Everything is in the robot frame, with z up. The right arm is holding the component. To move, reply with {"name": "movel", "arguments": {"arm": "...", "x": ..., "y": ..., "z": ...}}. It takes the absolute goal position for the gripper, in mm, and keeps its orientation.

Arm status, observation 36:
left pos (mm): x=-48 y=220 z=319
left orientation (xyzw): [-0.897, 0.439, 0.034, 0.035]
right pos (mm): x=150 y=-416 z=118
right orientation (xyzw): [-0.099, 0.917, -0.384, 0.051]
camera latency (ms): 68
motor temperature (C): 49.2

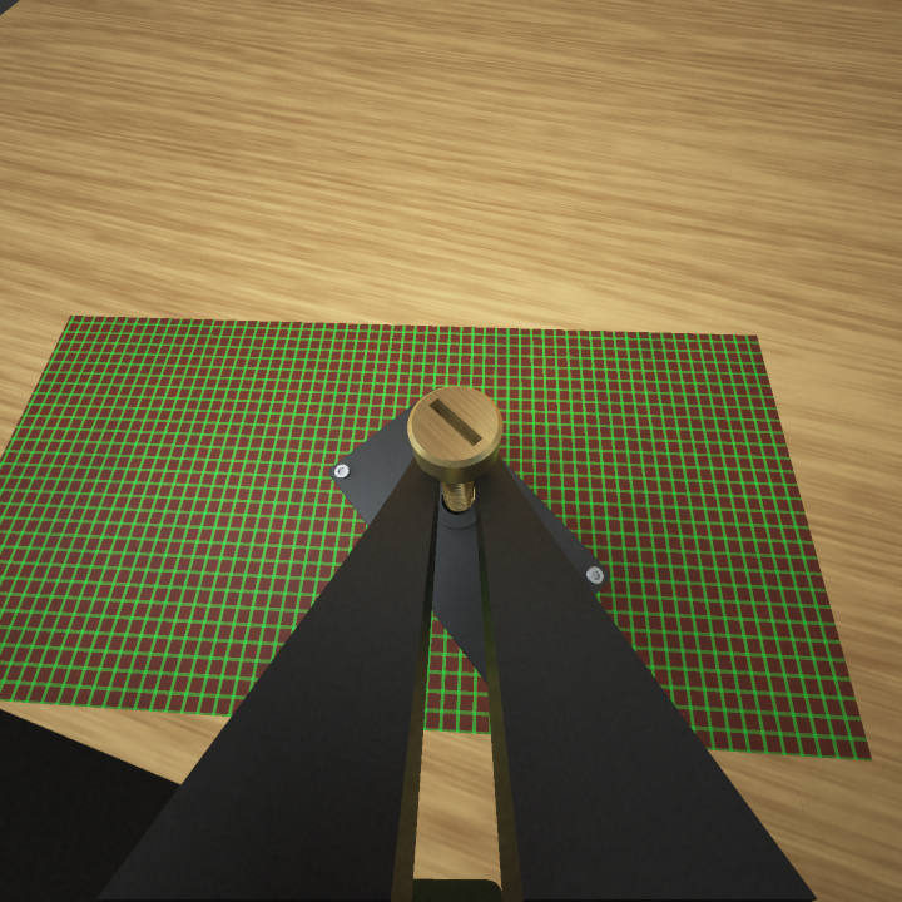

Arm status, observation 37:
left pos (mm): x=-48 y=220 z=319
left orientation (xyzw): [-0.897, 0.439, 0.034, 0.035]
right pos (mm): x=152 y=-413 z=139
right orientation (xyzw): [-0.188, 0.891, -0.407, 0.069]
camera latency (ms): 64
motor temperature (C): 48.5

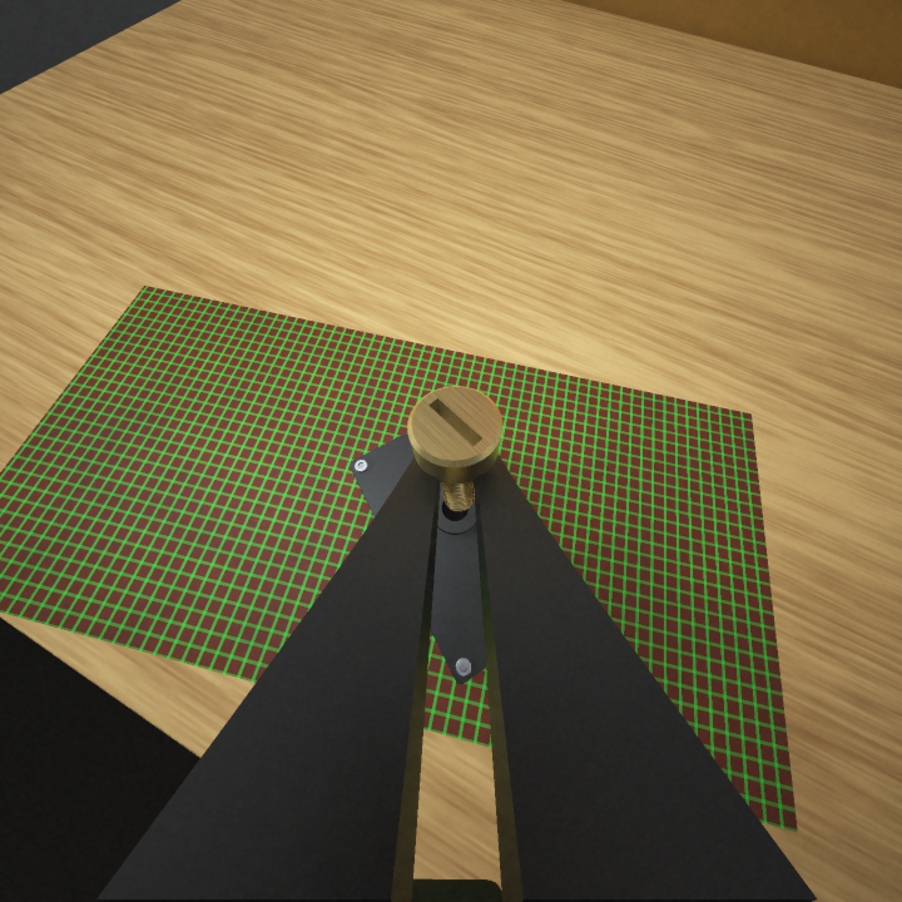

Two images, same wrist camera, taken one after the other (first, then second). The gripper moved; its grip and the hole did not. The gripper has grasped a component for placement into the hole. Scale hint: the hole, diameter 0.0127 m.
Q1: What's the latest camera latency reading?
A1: 64 ms
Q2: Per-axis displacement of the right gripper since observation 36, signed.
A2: x=2 y=3 z=21
